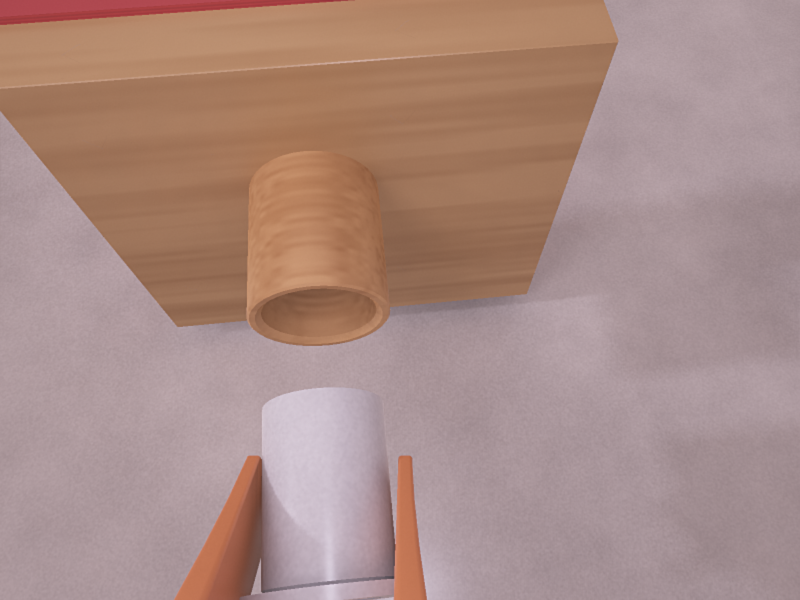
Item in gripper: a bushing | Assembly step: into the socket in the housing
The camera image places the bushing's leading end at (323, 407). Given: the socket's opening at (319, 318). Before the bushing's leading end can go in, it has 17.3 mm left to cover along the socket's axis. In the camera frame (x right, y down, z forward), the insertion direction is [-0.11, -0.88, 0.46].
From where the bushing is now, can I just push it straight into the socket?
Yes. It's lined up and straight, so guide it straight in.
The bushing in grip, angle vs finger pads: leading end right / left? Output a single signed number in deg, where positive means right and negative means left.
-6
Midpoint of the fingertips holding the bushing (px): (332, 489)
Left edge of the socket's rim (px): (261, 321)
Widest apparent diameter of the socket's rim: 116 px
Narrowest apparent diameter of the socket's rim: 50 px
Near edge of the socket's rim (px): (318, 291)
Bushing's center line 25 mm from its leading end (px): (329, 560)
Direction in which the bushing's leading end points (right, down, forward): [-0.10, -0.89, 0.45]
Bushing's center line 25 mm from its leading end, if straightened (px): (329, 560)
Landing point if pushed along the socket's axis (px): (319, 318)
